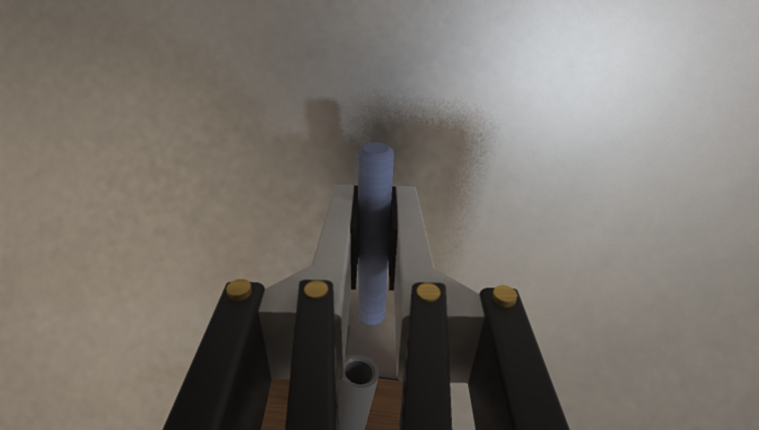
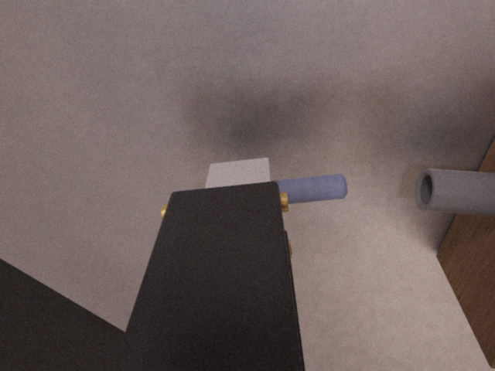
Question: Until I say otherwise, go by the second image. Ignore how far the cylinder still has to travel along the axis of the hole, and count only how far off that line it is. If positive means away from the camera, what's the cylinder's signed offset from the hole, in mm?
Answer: -0.9 mm
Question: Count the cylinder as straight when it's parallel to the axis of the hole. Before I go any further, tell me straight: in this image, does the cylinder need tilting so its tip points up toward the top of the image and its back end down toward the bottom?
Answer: No
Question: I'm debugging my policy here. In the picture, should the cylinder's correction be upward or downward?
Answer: Upward
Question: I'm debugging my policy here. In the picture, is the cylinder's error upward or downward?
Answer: Downward
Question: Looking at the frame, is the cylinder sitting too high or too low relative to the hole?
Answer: Too low
